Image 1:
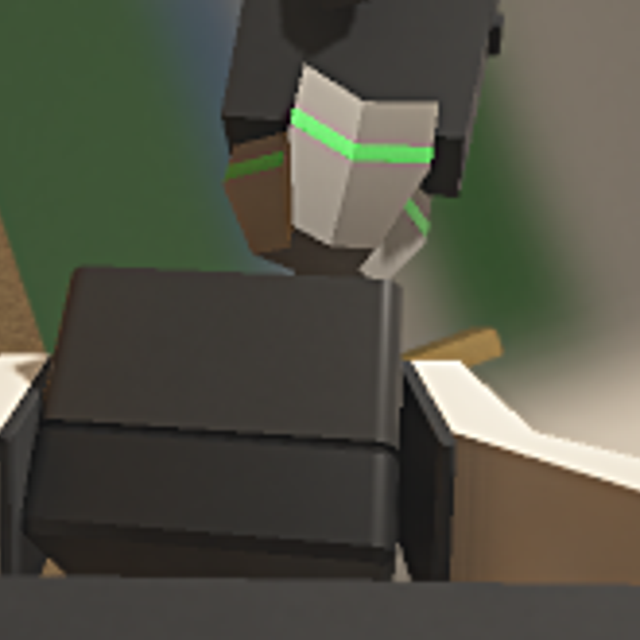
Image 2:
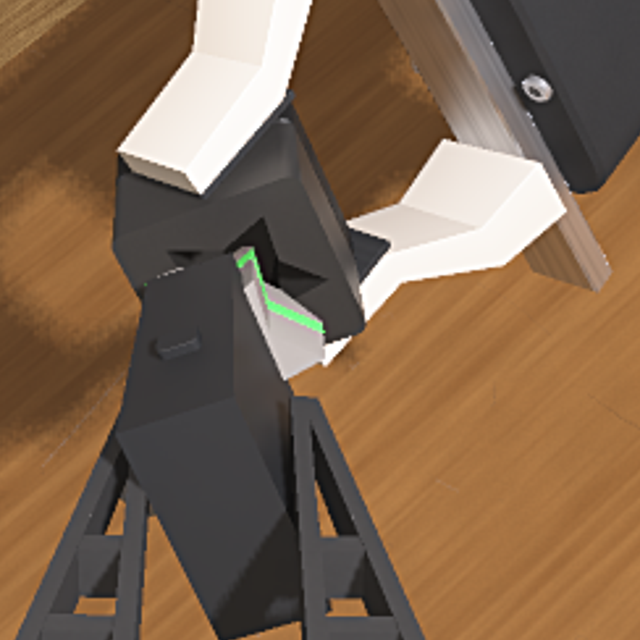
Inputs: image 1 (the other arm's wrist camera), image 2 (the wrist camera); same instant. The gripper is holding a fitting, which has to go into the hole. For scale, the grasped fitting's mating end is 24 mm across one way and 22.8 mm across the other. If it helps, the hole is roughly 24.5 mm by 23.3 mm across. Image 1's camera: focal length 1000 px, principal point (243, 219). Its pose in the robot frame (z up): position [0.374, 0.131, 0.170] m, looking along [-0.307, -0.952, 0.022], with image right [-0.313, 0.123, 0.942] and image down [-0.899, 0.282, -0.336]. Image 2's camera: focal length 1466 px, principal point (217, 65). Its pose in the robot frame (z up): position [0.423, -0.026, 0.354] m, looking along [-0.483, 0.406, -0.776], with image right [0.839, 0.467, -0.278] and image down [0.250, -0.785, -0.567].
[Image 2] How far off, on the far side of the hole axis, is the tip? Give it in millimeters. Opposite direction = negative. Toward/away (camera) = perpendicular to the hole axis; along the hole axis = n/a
-7
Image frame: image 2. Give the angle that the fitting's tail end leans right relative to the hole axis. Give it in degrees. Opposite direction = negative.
-1.5
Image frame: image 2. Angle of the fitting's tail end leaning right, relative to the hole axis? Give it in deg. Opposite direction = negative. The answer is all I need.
-1.5
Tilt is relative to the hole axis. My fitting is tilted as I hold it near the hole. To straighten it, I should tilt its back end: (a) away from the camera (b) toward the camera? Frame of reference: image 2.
a
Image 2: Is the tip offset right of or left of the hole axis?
Left
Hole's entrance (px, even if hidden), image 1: (247, 342)
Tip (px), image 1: (320, 263)
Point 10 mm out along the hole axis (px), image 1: (256, 257)
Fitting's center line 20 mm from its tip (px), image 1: (350, 113)
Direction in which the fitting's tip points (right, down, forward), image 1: [-0.21, 0.84, -0.50]
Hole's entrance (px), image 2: (241, 286)
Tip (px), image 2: (227, 292)
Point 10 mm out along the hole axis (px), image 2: (244, 330)
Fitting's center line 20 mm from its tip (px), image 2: (227, 377)
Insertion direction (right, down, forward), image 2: [-0.02, -0.49, 0.87]
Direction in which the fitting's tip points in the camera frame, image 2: [0.01, -0.39, 0.92]
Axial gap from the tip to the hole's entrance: 10 mm
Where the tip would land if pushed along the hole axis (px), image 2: (225, 251)
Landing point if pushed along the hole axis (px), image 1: (314, 345)
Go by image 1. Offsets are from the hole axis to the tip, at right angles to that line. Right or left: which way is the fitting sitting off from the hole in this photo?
right
